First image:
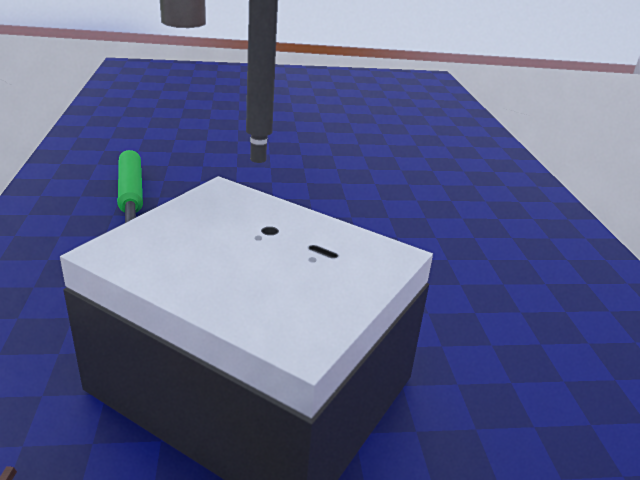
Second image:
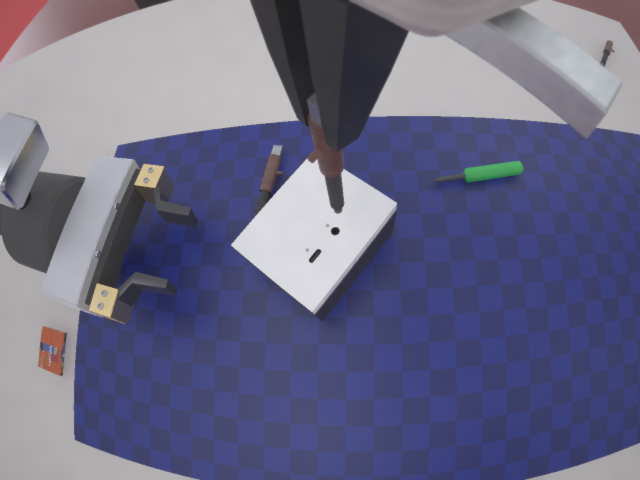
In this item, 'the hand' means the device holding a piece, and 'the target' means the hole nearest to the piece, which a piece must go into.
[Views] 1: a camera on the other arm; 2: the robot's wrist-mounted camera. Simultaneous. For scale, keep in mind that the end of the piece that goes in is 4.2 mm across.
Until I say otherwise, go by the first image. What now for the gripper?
Shift the piece 3.6 mm right and 2.9 mm closer to the camera. Then slide it straight in.
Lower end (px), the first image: (258, 159)
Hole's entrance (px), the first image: (270, 230)
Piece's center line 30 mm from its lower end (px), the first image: (262, 42)
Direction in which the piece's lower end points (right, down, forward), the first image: [-0.08, 0.86, 0.50]
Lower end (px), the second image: (338, 209)
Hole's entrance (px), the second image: (335, 231)
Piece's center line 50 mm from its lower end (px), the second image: (329, 154)
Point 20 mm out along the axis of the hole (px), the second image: (331, 216)
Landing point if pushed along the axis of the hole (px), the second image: (340, 224)
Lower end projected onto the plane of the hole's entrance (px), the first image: (257, 225)
